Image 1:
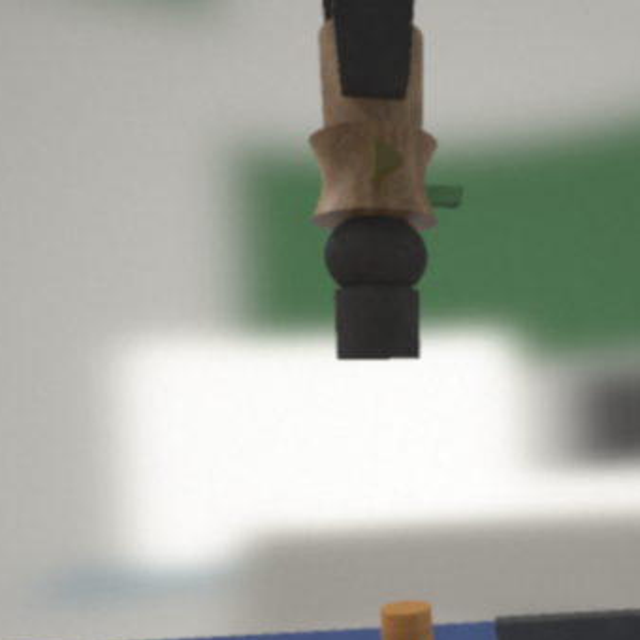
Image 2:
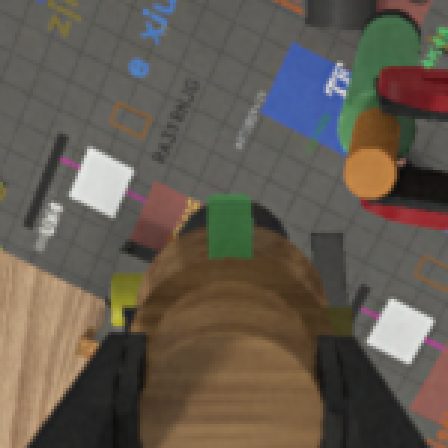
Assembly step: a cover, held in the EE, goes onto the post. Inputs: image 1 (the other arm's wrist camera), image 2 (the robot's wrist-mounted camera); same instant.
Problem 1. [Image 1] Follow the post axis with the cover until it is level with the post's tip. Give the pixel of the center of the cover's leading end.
[393, 584]
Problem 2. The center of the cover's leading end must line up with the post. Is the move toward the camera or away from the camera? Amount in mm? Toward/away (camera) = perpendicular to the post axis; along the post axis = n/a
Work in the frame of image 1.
18.1 mm toward
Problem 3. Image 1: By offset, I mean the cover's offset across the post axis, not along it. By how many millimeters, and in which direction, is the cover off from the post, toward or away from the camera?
18.1 mm away from the camera
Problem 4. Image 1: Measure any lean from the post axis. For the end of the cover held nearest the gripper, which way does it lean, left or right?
right
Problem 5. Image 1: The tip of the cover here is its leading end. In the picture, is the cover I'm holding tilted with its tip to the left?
Yes
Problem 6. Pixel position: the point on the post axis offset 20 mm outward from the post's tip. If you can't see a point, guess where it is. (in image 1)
[398, 494]
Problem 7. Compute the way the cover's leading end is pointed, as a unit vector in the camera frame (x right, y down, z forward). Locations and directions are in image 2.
[-0.04, -0.41, 0.91]
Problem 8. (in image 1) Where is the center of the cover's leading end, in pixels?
[378, 360]
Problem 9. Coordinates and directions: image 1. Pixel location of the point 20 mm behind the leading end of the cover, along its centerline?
[376, 258]
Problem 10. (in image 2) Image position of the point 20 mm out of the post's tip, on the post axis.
[364, 207]
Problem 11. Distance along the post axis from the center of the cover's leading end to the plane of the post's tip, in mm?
46.1 mm
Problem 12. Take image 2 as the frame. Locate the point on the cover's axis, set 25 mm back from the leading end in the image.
[232, 311]
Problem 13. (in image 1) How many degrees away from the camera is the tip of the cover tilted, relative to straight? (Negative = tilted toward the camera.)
7°
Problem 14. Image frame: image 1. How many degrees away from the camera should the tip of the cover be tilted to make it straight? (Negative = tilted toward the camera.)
-7°
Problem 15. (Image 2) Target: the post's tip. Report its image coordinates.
[370, 173]
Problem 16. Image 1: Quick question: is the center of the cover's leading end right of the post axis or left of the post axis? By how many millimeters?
2.0 mm left
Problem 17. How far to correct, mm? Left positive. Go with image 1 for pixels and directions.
-2.0 mm
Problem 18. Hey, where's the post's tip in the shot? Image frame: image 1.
[405, 607]
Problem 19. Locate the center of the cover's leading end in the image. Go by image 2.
[233, 254]
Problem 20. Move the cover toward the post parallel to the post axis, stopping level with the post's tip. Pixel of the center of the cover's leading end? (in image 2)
[267, 169]
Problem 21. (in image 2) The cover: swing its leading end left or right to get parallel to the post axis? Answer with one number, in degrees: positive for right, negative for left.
7
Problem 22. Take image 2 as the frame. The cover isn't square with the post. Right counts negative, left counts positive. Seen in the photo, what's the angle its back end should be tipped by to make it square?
7°
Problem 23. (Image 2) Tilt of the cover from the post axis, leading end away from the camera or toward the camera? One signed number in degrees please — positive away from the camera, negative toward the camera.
4
